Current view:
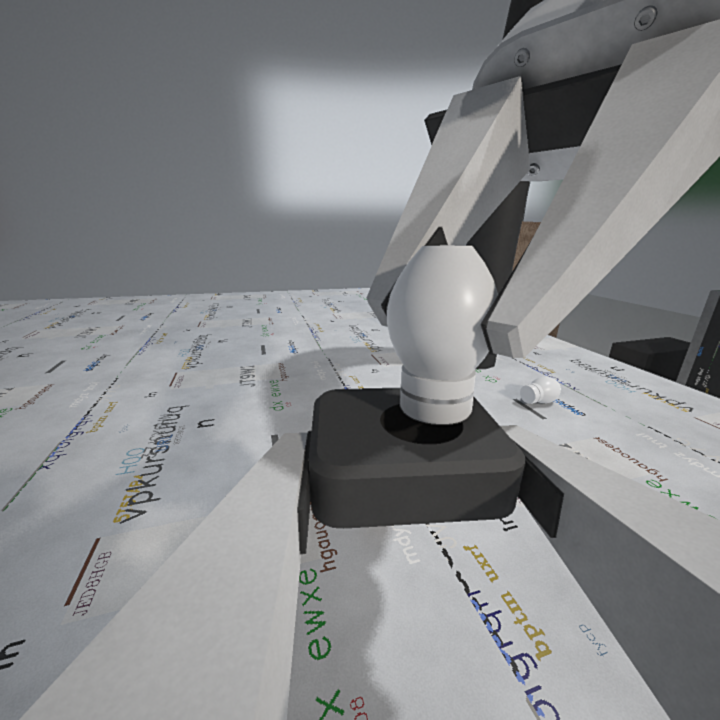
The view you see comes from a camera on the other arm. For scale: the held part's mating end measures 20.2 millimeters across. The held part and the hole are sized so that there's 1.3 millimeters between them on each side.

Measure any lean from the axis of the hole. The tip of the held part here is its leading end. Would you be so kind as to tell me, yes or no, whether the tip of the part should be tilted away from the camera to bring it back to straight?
Yes

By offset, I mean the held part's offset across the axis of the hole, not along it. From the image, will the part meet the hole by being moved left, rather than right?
Yes

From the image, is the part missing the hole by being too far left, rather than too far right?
No

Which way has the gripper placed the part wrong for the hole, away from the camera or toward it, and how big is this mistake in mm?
Away from the camera, 5.7 mm.
